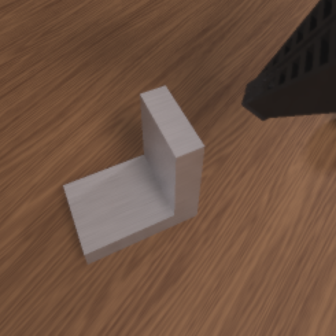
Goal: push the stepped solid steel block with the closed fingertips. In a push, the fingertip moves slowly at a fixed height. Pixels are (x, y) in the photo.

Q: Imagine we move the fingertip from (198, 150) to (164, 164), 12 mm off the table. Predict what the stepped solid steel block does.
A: It slides, and turns counterclockwise by about 10° (seen from above).
